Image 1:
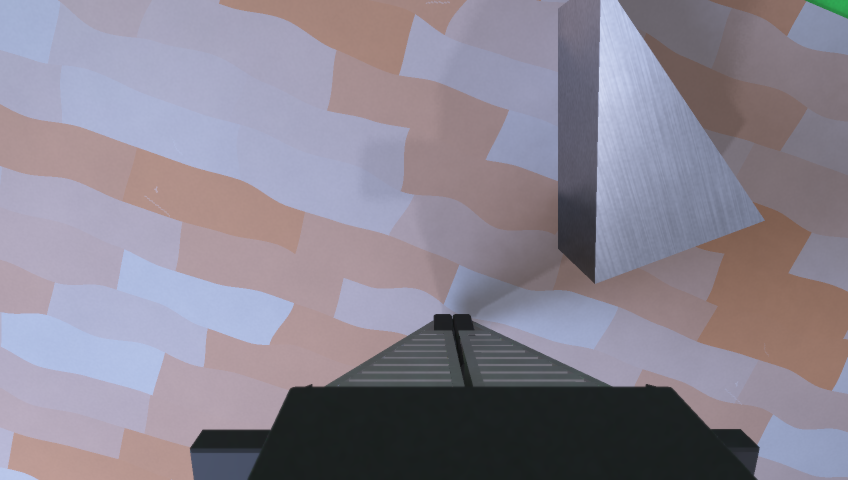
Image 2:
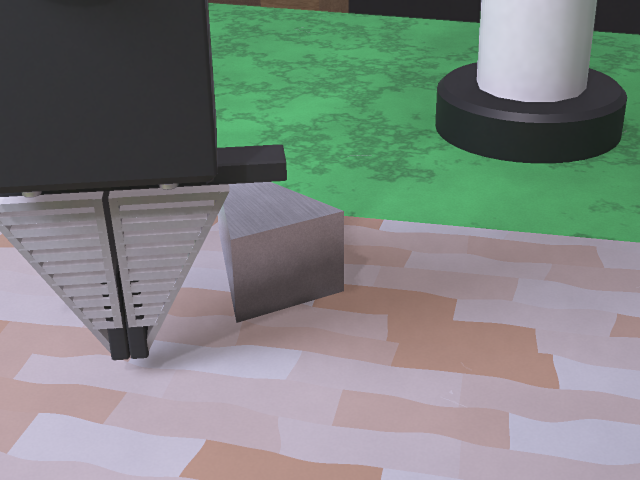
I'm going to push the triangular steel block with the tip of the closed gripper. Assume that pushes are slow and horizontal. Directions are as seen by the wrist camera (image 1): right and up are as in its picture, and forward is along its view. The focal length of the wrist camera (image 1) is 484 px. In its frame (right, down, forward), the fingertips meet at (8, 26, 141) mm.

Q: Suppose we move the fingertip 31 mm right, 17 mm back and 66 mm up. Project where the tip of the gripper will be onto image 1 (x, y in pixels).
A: (574, 83)

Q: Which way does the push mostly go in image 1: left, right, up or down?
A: up

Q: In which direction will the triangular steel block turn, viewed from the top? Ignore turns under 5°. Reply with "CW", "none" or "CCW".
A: CW

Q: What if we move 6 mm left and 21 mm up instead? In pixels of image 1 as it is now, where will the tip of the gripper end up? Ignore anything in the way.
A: (430, 257)
